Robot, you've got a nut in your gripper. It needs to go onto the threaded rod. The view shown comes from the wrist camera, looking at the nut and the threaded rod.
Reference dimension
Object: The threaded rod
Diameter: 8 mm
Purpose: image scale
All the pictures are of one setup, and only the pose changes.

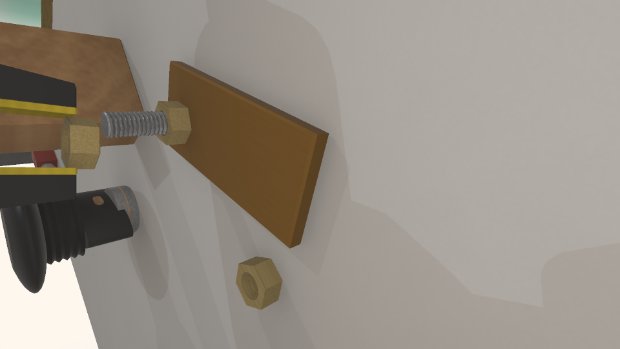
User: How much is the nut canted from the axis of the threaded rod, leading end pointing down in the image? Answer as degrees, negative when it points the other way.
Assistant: 8.1

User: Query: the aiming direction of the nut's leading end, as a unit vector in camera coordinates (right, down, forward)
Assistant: [0.69, 0.00, 0.73]

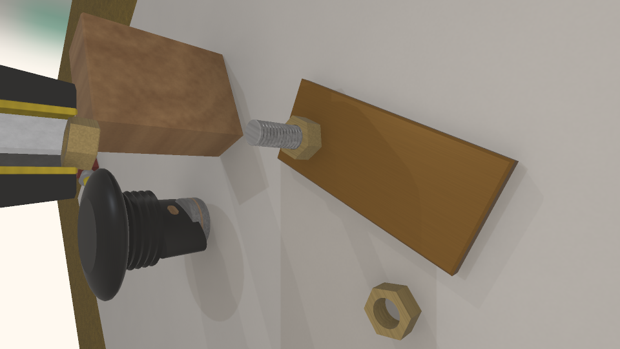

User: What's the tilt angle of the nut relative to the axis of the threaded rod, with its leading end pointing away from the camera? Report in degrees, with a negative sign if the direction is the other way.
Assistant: -4.5

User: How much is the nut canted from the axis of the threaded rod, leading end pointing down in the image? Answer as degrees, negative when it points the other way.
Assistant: 6.4

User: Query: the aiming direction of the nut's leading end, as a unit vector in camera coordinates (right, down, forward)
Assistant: [0.73, 0.12, 0.68]

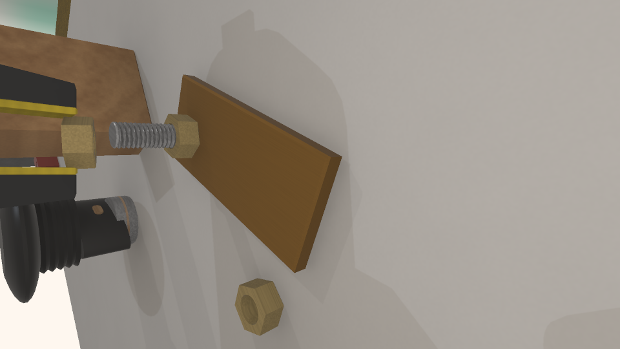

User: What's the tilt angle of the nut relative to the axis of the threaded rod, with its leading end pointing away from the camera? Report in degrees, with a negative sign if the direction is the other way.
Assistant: -15.3

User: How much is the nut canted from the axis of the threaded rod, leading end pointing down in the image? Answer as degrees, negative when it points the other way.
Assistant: -0.4

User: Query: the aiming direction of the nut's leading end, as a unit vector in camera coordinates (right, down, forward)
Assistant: [0.86, -0.05, 0.52]

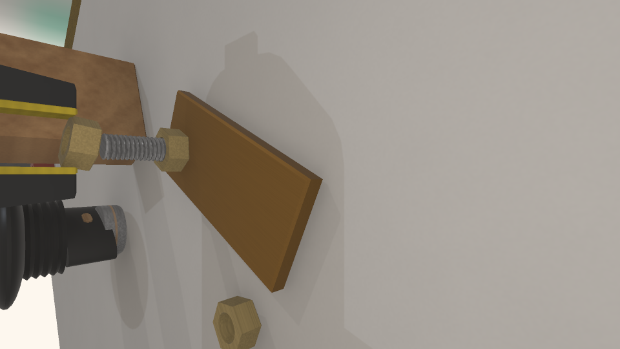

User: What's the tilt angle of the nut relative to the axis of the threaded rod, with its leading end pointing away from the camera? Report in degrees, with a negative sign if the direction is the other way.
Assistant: 0.2

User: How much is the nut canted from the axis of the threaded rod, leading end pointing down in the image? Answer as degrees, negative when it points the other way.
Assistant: 9.1

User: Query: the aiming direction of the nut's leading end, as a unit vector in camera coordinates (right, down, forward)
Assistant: [0.67, 0.16, 0.73]

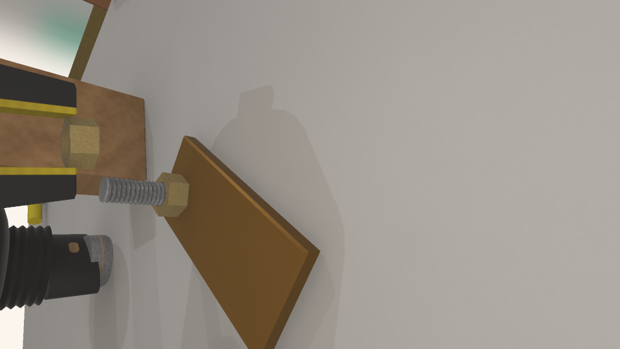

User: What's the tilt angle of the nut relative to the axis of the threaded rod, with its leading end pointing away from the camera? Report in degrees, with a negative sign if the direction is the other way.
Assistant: -0.6

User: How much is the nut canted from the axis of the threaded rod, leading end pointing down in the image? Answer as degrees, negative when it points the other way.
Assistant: -7.4

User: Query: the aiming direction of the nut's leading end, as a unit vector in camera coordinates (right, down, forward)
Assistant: [0.69, 0.00, 0.73]

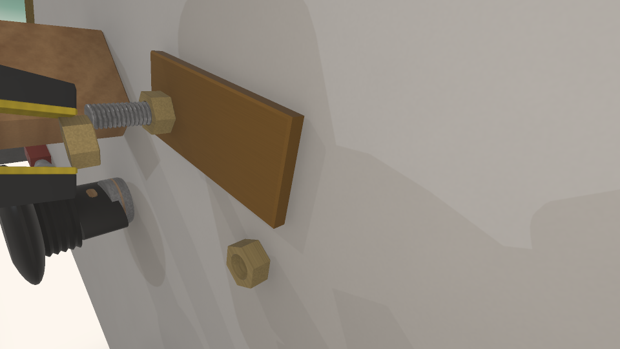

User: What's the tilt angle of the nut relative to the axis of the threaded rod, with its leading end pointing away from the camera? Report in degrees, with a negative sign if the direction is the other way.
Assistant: -7.0

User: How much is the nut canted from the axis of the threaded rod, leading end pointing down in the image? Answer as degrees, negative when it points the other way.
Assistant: -1.6

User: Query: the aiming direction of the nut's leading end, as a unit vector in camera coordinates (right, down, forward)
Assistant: [0.75, -0.22, 0.62]

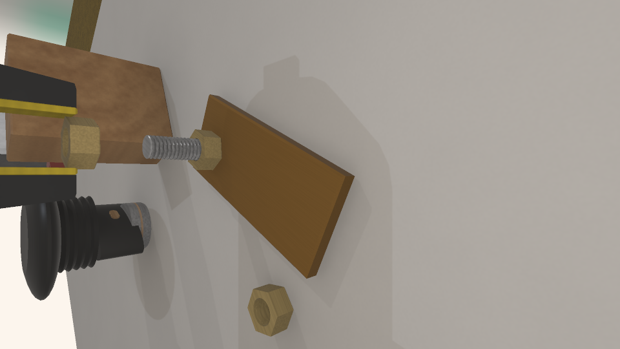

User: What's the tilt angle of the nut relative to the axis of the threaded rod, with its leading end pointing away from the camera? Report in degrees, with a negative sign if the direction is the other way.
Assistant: 0.0

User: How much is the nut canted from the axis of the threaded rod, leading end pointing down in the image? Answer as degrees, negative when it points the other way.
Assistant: 0.0

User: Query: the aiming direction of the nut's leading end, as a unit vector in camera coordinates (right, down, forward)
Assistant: [0.69, 0.00, 0.73]
